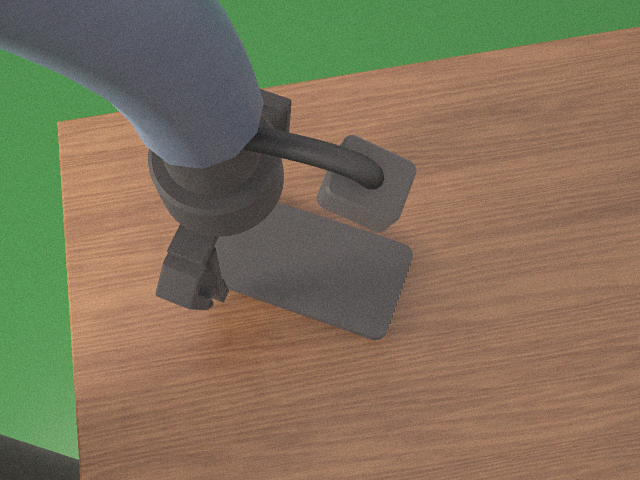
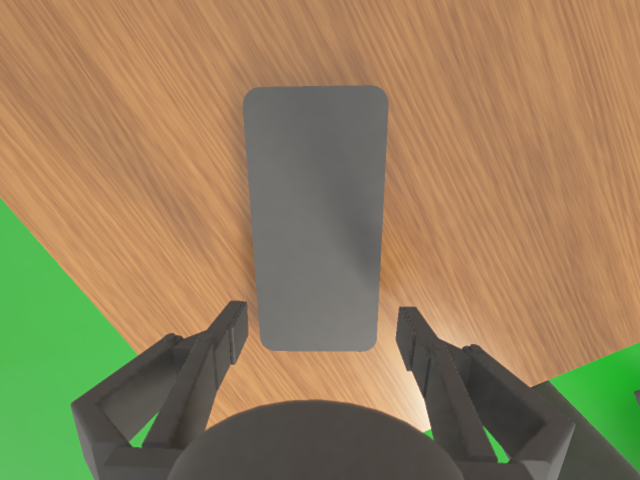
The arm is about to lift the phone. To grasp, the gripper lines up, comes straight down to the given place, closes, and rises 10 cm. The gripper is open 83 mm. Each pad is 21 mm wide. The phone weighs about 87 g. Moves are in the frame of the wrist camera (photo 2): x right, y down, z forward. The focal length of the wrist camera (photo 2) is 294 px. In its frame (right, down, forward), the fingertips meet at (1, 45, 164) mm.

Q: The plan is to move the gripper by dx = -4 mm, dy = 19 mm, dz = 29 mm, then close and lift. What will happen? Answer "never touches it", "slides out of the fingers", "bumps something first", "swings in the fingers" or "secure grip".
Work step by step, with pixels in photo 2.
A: Open fingertips: (253, 335) and (379, 340)
Their height above the table: 6 mm
Way in: clear.
The fingers overlap it by 4 mm from their tips.
Width at the pads: 74 mm
Once gripped, the pads press on it head-on.
Weight: about 87 g
Center of mass: (317, 233), 70 mm horizontally from the middle of where it's gripped
The pads can hold that.
Answer: secure grip
